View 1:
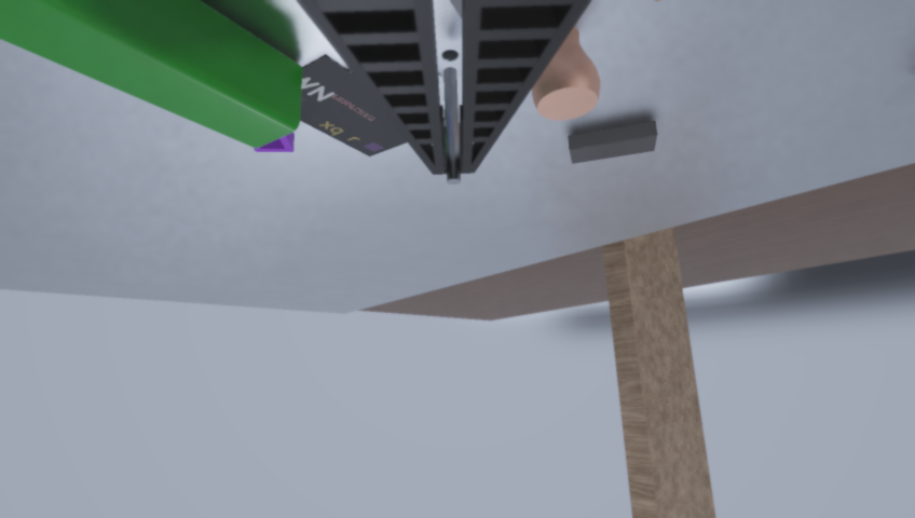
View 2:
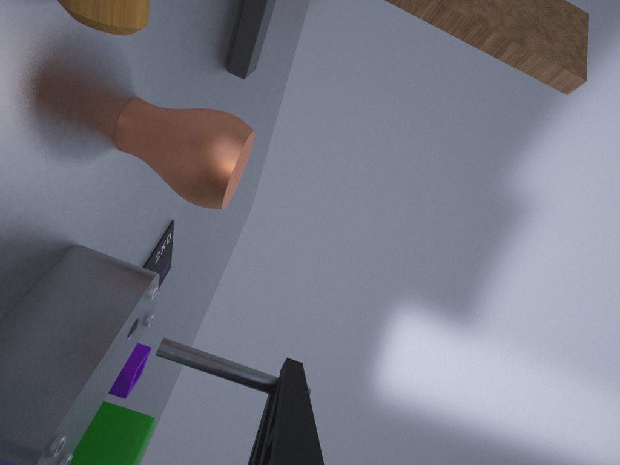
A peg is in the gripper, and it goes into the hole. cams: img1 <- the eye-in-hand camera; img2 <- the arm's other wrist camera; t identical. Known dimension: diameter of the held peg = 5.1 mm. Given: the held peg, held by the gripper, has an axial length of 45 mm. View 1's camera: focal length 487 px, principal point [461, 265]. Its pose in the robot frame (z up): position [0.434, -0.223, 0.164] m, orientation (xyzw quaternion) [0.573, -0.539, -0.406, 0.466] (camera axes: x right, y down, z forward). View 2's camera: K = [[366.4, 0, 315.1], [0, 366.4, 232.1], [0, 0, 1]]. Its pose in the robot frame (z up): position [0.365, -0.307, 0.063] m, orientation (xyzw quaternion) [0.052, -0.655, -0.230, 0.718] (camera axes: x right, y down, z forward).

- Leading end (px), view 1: [450, 71]
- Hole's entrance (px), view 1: [450, 55]
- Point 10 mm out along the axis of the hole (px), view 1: [451, 78]
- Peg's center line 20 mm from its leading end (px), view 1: [451, 118]
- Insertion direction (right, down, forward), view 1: [-0.04, -0.97, 0.24]
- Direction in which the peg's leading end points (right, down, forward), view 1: [-0.03, -0.97, 0.24]
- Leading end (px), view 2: [160, 346]
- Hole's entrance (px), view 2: [133, 328]
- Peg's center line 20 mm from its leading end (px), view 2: [227, 369]
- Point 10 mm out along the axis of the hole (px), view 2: [167, 340]
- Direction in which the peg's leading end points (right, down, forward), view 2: [-0.92, -0.38, -0.14]
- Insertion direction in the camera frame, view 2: [-0.92, -0.38, -0.14]
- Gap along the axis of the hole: 9 mm
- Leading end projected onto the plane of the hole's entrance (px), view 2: [128, 335]
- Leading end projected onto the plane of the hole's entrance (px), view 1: [449, 50]
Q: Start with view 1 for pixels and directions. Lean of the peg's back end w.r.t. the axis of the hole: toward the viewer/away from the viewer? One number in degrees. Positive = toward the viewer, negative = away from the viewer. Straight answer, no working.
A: 0.0
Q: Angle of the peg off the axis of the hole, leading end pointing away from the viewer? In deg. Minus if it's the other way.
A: 0.0
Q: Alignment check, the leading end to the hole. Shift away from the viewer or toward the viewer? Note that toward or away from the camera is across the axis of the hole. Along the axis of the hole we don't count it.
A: Away
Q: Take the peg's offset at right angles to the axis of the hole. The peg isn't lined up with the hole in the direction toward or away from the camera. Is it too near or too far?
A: Too near
